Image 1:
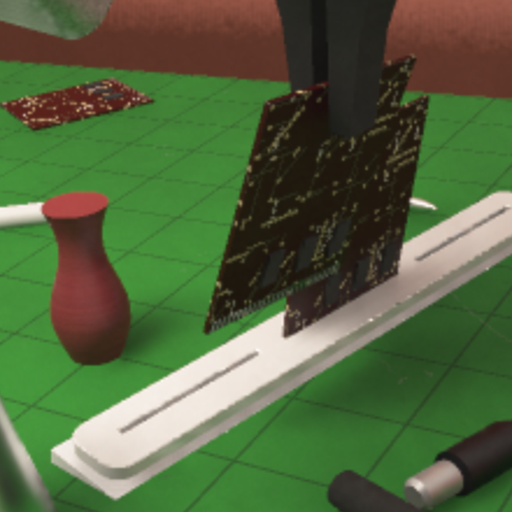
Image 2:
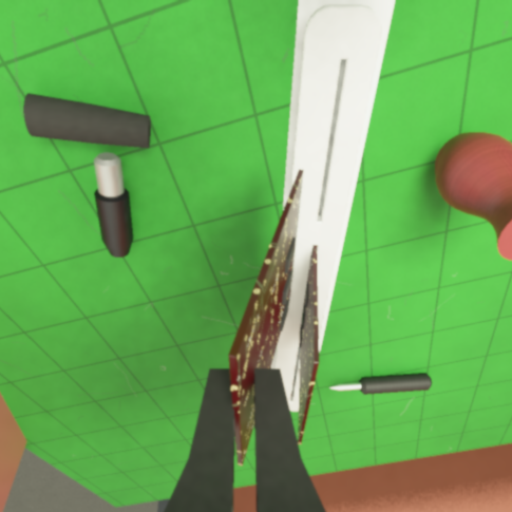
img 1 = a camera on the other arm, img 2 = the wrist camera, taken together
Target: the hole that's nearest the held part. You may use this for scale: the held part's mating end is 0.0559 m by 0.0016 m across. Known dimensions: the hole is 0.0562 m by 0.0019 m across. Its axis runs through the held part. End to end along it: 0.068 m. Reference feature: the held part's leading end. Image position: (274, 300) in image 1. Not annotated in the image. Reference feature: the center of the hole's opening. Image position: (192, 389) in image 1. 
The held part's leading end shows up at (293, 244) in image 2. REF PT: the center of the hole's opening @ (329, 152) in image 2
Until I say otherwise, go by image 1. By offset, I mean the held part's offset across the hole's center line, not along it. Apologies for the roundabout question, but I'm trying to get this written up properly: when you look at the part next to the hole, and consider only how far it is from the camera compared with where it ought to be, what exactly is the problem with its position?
It's too far from the camera

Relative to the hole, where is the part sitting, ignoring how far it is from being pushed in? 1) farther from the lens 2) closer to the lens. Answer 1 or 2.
1

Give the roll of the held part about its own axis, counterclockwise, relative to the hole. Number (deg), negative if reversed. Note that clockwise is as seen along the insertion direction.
0

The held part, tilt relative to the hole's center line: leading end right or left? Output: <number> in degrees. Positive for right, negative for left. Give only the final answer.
-9

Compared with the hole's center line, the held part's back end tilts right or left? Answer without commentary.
Right

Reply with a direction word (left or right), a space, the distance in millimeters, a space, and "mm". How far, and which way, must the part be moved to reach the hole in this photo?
left 21.2 mm

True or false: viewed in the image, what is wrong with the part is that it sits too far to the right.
True

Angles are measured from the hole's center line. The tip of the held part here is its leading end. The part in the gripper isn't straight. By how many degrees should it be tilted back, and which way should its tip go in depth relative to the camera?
3°, tip toward the camera
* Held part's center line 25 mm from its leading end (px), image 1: (297, 226)
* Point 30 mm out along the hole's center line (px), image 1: (197, 303)
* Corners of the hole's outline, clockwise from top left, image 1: (119, 428), (255, 350), (260, 353), (123, 432)
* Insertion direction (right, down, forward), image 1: [-0.02, 0.77, 0.64]
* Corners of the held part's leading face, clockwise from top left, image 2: (298, 171), (304, 171), (290, 298), (286, 297)
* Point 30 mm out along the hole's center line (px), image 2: (332, 195)
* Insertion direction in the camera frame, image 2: [0.12, -0.72, 0.69]
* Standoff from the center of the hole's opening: 26.6 mm
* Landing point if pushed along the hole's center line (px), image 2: (296, 204)
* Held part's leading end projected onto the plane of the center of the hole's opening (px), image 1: (266, 375)
